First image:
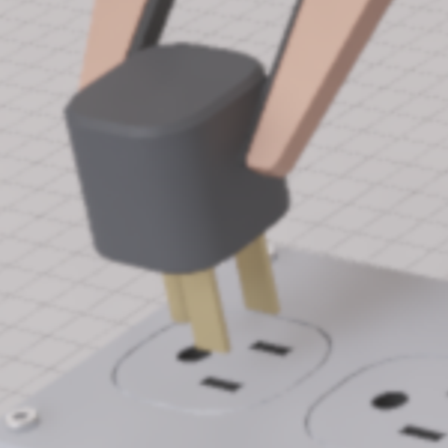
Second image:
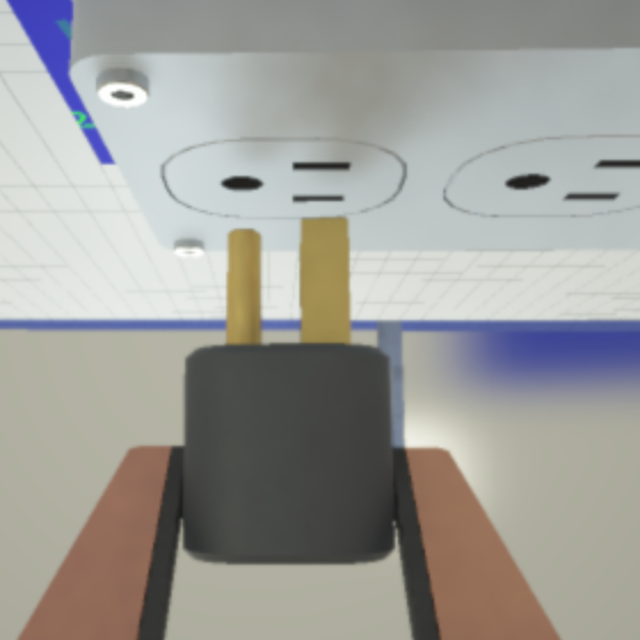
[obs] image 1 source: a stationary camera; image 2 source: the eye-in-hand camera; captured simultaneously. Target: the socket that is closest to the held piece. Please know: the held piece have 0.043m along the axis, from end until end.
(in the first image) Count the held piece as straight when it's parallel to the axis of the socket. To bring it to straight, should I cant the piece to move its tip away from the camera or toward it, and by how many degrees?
Tip toward the camera, 2°
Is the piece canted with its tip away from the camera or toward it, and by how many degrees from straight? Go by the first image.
Tip away from the camera, 2°
